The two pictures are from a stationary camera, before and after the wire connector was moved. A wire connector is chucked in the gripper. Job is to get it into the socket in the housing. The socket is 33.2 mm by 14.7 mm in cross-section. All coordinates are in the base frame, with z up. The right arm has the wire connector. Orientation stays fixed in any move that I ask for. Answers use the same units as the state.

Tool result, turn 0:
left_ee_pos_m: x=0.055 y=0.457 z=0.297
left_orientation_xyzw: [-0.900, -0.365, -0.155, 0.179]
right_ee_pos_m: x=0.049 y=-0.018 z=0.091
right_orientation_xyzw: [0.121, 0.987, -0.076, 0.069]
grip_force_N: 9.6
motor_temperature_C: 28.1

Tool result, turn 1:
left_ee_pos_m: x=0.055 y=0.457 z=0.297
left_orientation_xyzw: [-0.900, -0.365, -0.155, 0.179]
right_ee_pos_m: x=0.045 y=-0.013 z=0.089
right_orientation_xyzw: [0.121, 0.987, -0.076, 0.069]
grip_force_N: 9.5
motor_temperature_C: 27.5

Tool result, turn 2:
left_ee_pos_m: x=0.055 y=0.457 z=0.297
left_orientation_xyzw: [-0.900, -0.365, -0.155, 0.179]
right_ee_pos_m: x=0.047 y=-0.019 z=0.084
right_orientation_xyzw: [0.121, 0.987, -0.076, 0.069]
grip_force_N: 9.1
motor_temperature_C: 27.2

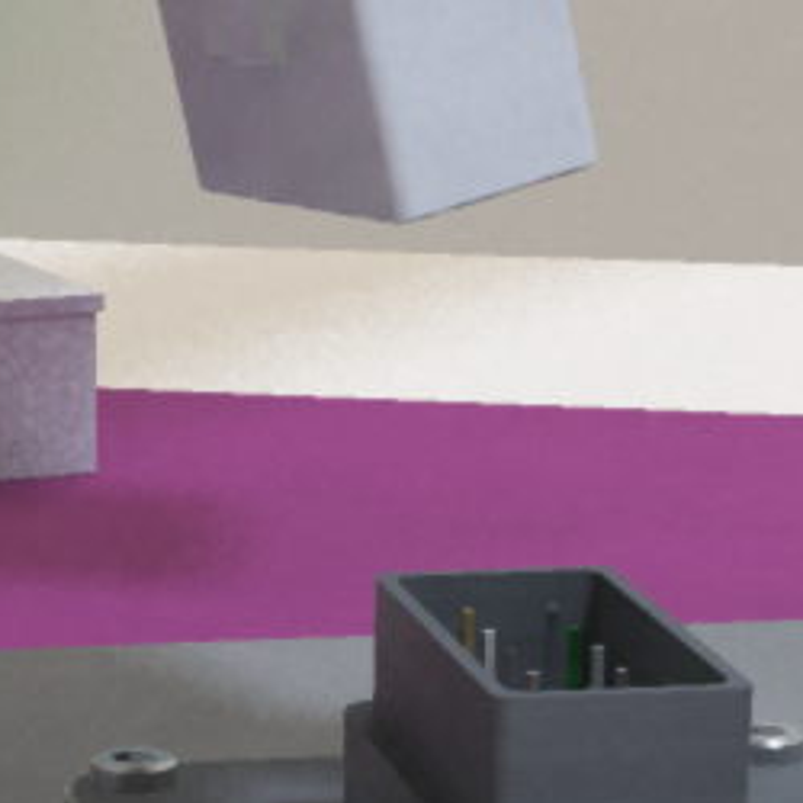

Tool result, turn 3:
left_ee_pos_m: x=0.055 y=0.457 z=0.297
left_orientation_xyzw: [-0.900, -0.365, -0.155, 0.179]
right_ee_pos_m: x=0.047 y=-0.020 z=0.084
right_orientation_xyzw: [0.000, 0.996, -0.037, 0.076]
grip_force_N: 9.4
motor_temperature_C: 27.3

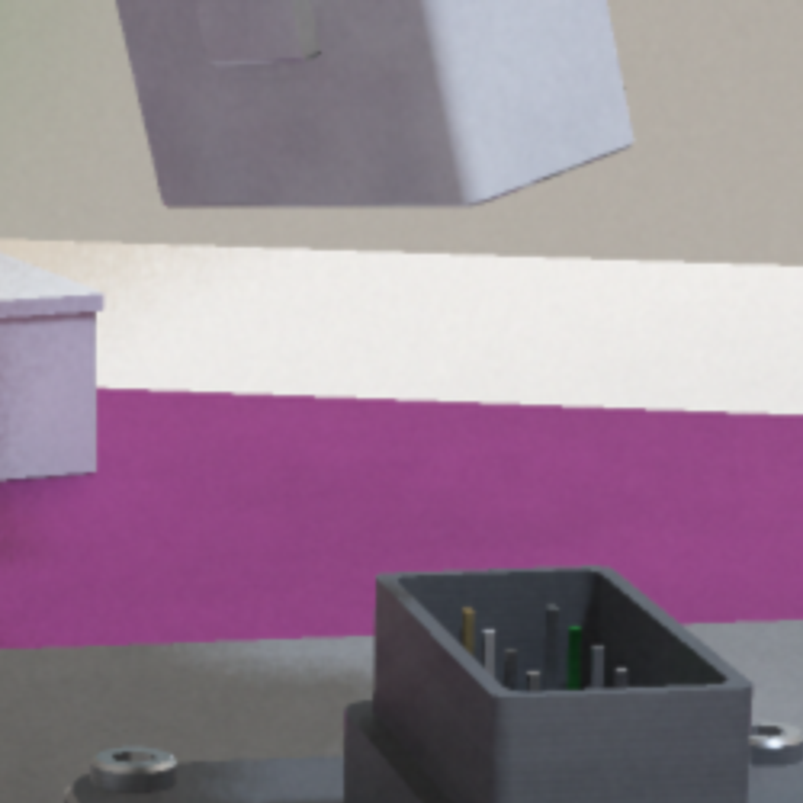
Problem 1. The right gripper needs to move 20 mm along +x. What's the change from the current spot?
x=0.020 y=0.000 z=0.000

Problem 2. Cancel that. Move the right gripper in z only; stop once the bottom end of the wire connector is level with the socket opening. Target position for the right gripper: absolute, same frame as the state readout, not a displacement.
x=0.047 y=-0.020 z=0.054
